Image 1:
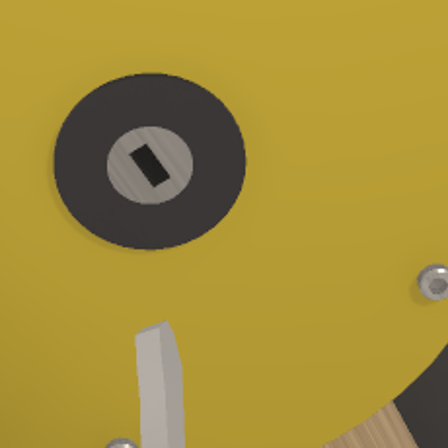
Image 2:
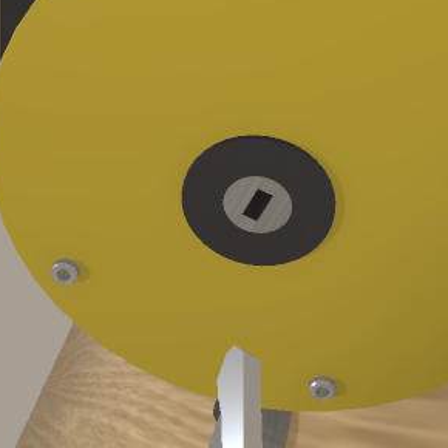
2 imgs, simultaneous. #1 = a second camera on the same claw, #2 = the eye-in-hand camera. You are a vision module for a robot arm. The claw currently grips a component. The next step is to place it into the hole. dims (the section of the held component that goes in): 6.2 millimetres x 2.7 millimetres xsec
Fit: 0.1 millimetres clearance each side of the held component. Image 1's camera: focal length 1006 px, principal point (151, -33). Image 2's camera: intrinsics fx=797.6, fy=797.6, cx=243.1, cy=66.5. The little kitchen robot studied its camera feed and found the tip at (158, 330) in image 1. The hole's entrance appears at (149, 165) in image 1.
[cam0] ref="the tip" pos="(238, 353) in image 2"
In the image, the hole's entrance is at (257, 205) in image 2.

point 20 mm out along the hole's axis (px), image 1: (153, 244)
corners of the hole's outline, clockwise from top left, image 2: (258, 188), (273, 195), (256, 221), (241, 214)
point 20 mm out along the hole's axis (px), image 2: (244, 282)
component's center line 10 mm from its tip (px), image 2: (237, 412)
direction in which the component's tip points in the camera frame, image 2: [0.00, -0.41, 0.91]
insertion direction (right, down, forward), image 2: [0.12, -0.44, 0.89]
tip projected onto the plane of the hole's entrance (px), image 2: (262, 201)
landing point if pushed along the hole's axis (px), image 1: (151, 172)
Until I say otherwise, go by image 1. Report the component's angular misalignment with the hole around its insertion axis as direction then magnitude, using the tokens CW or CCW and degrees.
CW 9
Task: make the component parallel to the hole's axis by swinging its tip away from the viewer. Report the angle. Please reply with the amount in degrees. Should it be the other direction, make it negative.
7
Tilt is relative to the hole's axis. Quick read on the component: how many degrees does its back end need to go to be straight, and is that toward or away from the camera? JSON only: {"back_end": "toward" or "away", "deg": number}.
{"back_end": "toward", "deg": 7}
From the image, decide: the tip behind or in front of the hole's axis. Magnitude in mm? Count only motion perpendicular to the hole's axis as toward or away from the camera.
1.2 mm behind
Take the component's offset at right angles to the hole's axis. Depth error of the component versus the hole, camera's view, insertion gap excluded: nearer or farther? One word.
farther
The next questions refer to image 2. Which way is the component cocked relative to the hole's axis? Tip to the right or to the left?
left
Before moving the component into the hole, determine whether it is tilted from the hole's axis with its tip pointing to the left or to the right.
left
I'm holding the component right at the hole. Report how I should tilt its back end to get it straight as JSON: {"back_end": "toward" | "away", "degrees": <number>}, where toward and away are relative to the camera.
{"back_end": "away", "degrees": 3}
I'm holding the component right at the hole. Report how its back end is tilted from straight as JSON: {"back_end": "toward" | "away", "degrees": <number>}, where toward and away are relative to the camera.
{"back_end": "toward", "degrees": 3}
